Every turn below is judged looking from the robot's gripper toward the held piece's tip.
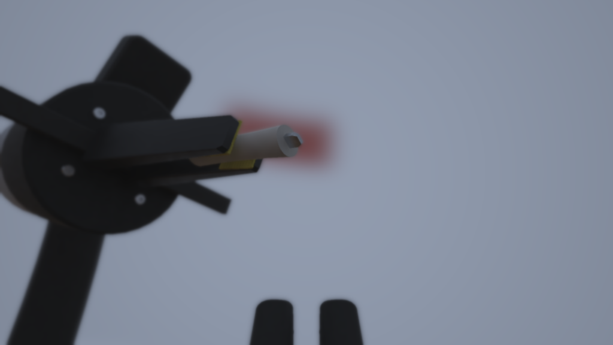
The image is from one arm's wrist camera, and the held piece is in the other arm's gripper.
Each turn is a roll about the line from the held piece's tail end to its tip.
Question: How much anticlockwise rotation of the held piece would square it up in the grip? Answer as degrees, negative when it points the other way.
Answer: -25
